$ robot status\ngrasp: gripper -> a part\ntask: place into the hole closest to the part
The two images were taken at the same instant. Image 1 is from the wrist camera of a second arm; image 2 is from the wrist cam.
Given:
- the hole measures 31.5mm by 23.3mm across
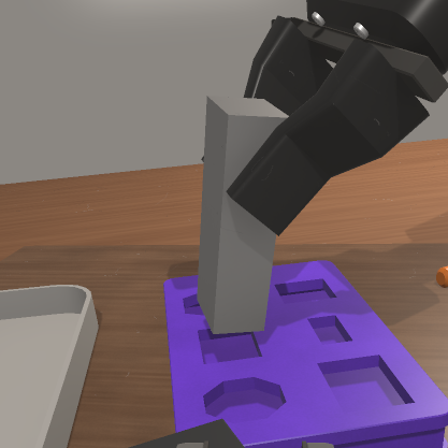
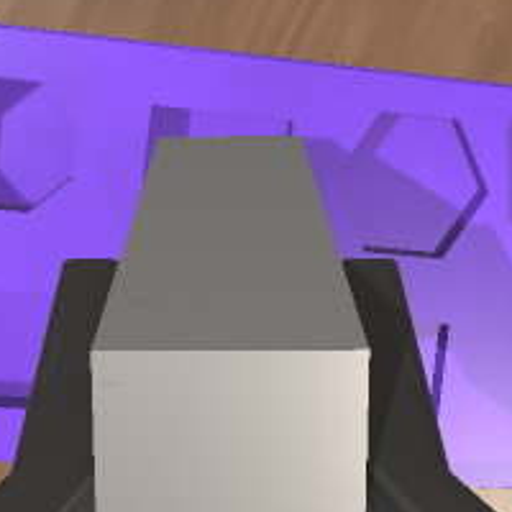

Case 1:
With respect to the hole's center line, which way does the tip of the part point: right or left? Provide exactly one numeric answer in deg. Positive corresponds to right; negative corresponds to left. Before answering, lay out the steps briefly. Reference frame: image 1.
Tip at (229, 314)
50 mm back along its center line: (240, 191)
If it were straight, that would be at (217, 188)
The difference has a component of 22.1 px right
At about 2.77 px/mm, that's 22.1 / 2.77 = 8.0 mm
Its tail end leans asin(8.0 / 50) = 9° that way, so its tip points left
=> -9

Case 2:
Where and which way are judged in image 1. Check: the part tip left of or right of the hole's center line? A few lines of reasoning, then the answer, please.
Tip at (229, 314), hole at (228, 342)
Gap along the axis ≈ 11.9 mm
Pushed straight in, it lands at (231, 340)
Its miss has a component of 3.7 px right
Scale that way ≈ 2.4 px/mm
Offset = 3.7 / 2.4 = 1.5 mm
=> right

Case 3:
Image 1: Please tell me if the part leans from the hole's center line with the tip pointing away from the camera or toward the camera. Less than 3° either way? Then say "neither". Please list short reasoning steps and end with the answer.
If it were straight, the part would be seen about 66° from end-on
It's seen about 61° from end-on
Its tail end leans 66 - 61 = 5° toward the camera, so its tip points away from the camera
=> away

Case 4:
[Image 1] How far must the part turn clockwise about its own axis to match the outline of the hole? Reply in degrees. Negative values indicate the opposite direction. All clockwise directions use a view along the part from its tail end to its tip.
8

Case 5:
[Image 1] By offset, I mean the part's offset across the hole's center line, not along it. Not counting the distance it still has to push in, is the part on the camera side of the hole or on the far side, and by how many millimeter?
On the far side, 1.7 mm.

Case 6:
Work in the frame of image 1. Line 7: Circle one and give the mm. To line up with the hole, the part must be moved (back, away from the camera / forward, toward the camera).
Forward, toward the camera, 1.7 mm
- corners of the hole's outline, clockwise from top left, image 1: (197, 330), (250, 323), (262, 356), (203, 364)
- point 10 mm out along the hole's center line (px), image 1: (226, 320)
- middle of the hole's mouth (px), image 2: (216, 165)
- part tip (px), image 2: (229, 185)
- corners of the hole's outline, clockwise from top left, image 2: (151, 104), (293, 120), (280, 225), (138, 212)
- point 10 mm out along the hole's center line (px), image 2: (222, 174)
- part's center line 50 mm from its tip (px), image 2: (230, 308)
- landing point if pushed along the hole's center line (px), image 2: (223, 174)

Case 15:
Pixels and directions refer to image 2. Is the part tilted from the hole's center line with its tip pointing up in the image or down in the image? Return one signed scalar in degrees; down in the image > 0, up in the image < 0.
-8

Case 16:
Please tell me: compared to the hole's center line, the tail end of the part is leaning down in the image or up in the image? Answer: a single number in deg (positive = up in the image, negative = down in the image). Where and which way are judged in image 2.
-8

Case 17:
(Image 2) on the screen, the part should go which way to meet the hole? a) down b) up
b

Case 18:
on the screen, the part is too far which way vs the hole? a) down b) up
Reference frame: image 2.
a
